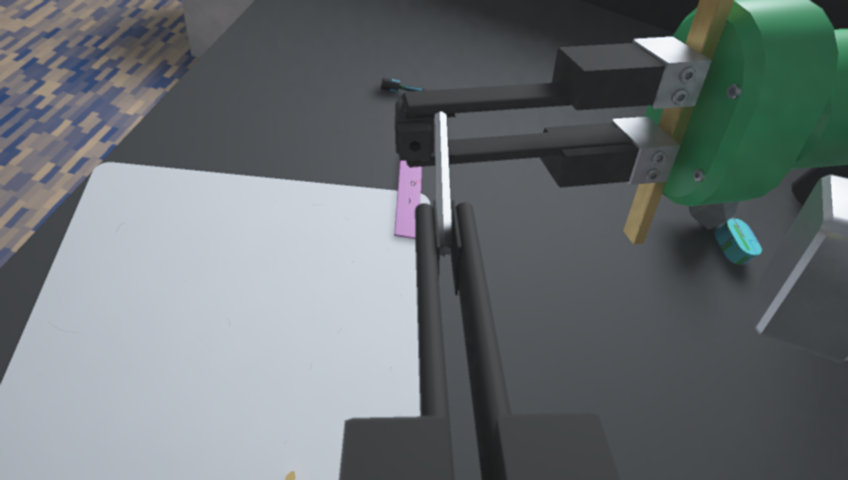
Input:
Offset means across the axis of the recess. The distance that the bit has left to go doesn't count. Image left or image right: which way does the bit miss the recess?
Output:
Image right

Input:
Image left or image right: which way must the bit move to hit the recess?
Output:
Image left

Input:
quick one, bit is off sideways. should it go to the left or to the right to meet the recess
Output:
to the left

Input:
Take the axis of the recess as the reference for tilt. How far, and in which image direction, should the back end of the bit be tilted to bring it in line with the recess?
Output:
2.6° to the right

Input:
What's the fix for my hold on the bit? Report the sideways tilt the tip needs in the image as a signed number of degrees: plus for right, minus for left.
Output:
-2.6°

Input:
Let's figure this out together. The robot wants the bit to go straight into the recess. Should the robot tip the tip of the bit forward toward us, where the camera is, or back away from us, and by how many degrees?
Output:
Back away from us, 2.2 degrees.

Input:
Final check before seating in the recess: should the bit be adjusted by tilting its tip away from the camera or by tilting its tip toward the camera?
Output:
It should be adjusted by tilting its tip 2.2° away from the camera.

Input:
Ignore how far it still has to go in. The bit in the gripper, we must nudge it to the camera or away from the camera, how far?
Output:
Away from the camera, 11.6 mm.

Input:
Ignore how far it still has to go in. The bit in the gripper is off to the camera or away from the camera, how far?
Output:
To the camera, 11.6 mm.

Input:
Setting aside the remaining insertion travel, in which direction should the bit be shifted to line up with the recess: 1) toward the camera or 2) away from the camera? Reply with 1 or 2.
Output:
2
